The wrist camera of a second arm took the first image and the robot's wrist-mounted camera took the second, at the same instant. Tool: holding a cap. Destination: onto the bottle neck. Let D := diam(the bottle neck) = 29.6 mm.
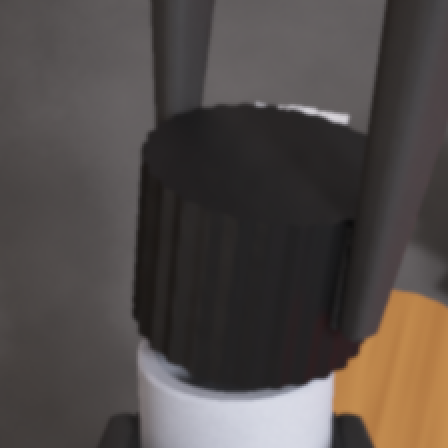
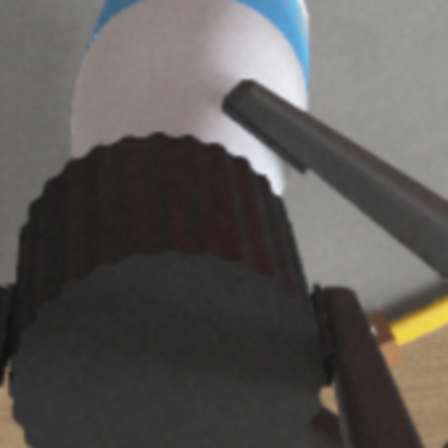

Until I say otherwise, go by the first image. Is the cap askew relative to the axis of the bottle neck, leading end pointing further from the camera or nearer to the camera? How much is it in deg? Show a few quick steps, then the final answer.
If it were straight, the cap would be seen about 61° from end-on
It's seen about 54° from end-on
Its tail end leans 61 - 54 = 7° nearer to the camera, so its leading end points further from the camera
Answer: further, 7 degrees
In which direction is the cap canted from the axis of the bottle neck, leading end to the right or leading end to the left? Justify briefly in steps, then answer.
Leading end at (249, 313)
20 mm back along its center line: (265, 197)
If it were straight, that would be at (250, 188)
The difference has a component of 15.2 px to the right
At about 7.14 px/mm, that's 15.2 / 7.14 = 2.1 mm
Its tail end leans asin(2.1 / 20) = 6° that way, so its leading end points to the left
Answer: left
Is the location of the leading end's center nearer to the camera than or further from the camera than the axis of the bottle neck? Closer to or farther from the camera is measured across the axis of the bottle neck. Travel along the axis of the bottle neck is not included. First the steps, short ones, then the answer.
The first image: leading end at (249, 313), bottle neck at (235, 348)
The second image: leading end at (156, 253), bottle neck at (162, 249)
Let g be the gap along the axis, d the offset away from the first image's camera, and s the offset to the right in the first image
s ≈ 2.0 mm
In the first image it looks 5.3 mm out along the axis: 0.86 g + 0.51 d = 5.3
In the second image it looks -0.6 mm across the axis (right is positive): -0.87 d + 0.49 s = -0.6
Solving: g = 5.1 mm, d = 1.8 mm
Answer: further
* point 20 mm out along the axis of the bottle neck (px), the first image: (235, 226)
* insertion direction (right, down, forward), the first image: [0.00, 0.90, 0.44]
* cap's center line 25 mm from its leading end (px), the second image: (168, 379)
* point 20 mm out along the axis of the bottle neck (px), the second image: (143, 343)
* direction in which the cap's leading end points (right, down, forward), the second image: [-0.09, -0.44, 0.89]
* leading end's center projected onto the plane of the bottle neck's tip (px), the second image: (161, 232)
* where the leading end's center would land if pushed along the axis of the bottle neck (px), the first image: (249, 342)
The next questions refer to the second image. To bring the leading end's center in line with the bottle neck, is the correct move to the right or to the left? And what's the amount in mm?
right, 0.6 mm
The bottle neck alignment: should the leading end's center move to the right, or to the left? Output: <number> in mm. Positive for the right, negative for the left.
0.6
